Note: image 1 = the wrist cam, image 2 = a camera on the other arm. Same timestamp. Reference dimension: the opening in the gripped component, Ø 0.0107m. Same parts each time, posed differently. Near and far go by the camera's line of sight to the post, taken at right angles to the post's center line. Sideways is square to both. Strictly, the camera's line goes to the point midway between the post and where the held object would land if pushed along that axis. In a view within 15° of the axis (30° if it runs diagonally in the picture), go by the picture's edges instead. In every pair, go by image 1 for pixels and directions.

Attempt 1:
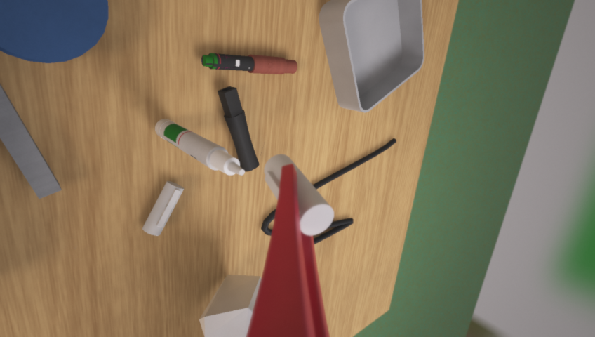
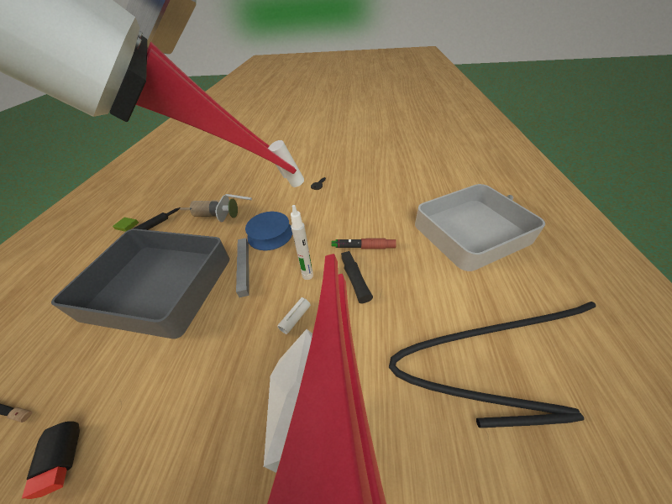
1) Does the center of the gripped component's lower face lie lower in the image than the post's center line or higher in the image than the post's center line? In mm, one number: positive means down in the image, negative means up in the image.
-9.6
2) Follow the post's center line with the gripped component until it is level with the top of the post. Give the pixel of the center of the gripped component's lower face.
[252, 155]

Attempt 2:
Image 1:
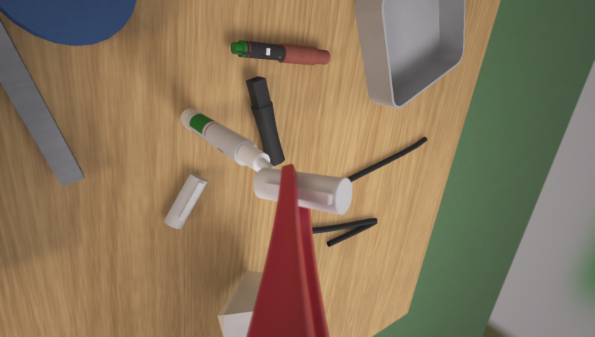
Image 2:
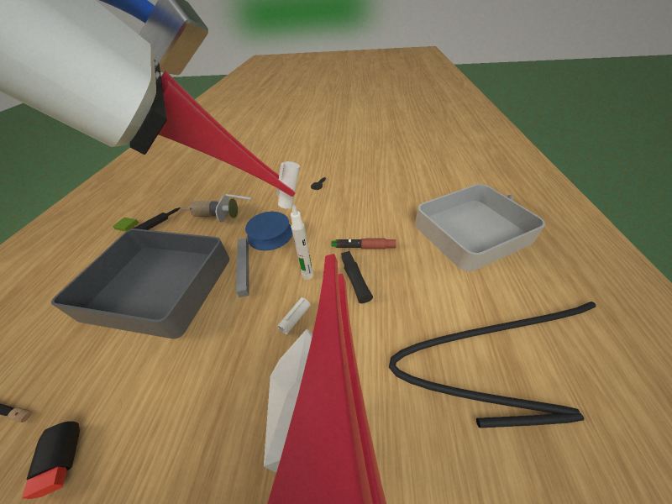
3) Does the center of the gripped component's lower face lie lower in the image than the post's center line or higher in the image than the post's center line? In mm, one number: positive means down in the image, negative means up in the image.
+6.9
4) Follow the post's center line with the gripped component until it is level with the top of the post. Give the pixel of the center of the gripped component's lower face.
[259, 179]

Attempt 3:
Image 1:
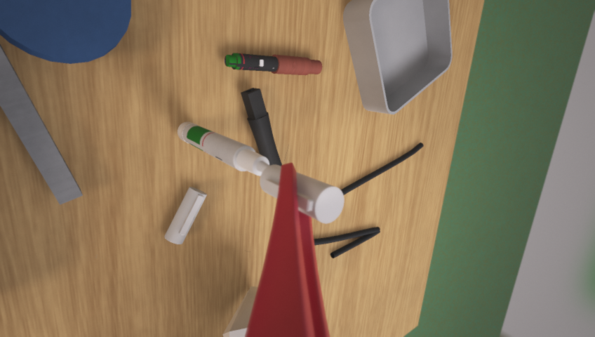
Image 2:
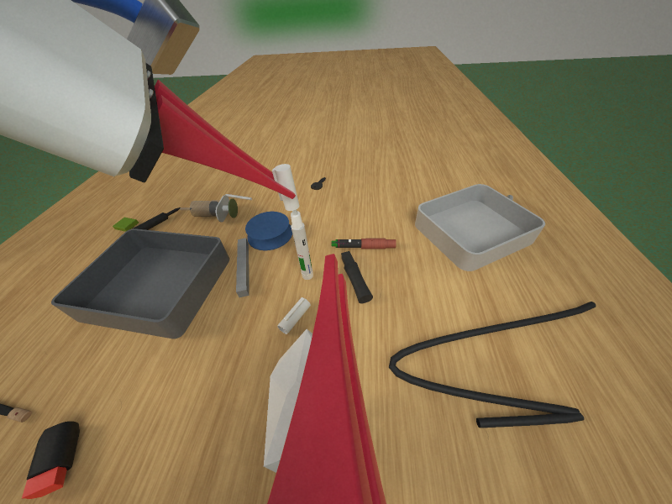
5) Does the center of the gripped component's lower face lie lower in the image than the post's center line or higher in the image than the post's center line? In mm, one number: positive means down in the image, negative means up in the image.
+3.0
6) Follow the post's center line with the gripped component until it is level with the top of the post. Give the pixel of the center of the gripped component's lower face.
[271, 178]
